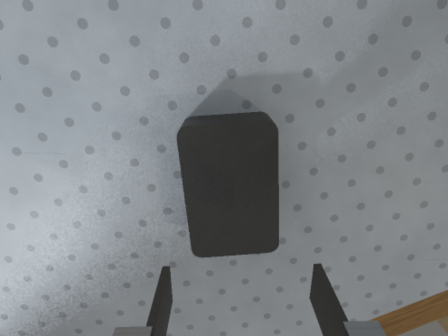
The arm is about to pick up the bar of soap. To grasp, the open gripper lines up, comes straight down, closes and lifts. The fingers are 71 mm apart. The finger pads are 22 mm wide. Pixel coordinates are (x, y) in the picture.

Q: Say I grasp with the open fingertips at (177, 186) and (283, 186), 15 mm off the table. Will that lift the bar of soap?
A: Yes.
